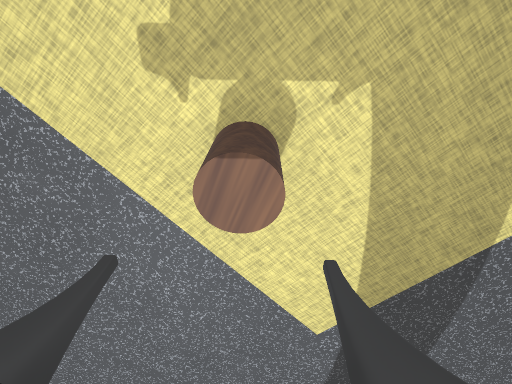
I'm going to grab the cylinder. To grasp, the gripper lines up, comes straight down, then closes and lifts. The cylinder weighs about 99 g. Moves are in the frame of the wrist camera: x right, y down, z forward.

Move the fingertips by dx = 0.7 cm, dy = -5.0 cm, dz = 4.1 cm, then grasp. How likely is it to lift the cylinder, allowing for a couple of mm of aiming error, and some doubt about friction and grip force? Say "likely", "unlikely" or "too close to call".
too close to call

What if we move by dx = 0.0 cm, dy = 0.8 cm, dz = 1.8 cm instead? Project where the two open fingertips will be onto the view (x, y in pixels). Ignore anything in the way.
(134, 266) and (315, 270)

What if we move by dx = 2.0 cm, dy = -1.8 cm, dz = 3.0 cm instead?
(179, 215) and (345, 218)

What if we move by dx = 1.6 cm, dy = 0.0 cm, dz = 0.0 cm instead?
(152, 259) and (358, 264)

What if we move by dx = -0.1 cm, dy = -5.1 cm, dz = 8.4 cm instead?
(171, 166) and (294, 169)
